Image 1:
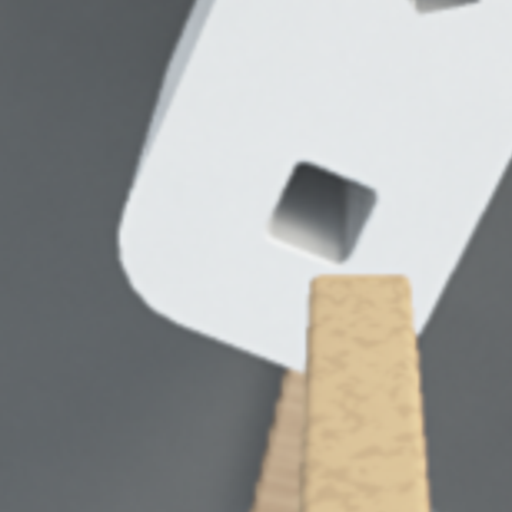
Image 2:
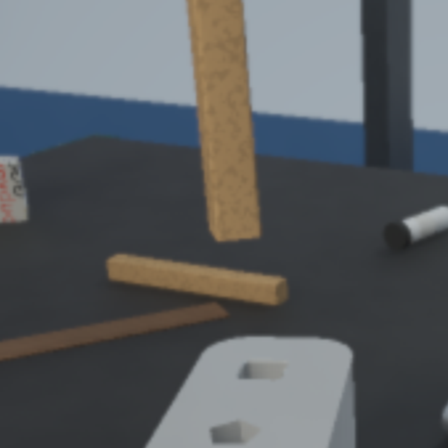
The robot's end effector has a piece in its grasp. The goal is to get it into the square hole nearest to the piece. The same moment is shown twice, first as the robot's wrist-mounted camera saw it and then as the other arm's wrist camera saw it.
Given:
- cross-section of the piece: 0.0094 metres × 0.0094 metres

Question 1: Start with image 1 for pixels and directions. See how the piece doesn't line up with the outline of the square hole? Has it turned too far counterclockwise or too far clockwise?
counterclockwise
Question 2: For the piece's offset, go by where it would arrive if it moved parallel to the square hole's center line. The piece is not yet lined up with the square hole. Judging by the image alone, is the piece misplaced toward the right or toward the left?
Toward the right
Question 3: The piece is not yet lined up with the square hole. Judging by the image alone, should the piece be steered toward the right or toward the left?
Toward the left
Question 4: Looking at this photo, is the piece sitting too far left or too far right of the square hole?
It's sitting too far right.
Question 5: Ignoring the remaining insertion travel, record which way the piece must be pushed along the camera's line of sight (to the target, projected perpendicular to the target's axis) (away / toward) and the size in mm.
Away, 3.3 mm
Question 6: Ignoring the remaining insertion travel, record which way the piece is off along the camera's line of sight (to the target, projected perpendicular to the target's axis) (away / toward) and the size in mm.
Toward, 3.3 mm
